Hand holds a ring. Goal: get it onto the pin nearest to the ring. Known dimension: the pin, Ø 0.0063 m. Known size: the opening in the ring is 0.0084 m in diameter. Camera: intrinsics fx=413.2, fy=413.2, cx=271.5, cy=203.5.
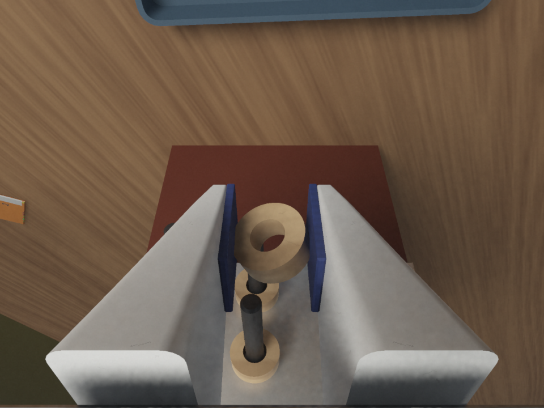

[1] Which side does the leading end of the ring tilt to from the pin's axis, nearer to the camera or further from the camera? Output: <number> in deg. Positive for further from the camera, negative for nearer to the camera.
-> 4.7

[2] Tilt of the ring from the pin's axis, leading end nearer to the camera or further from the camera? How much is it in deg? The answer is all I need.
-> 4.7 deg further

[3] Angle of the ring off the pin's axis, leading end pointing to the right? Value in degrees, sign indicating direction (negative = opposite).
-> 17.8

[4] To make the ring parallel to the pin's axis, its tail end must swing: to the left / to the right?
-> Right

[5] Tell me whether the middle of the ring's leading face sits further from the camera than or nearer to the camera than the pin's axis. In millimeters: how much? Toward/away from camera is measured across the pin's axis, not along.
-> 0.0 mm

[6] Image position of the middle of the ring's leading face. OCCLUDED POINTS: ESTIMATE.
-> (276, 249)

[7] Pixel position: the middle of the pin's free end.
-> (250, 302)

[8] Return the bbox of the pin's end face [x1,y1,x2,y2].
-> [242, 295, 258, 309]

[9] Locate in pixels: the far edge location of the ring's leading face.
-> (274, 219)

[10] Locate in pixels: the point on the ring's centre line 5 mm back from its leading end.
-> (270, 239)

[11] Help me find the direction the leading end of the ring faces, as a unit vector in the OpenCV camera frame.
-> [0.30, 0.55, 0.78]

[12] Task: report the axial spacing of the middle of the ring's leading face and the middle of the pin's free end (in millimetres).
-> 25.7

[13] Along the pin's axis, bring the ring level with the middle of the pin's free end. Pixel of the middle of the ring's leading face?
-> (275, 301)

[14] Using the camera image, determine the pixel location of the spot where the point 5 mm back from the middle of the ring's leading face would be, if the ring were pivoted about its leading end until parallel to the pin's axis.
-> (276, 237)

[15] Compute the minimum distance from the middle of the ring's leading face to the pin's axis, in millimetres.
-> 7.2
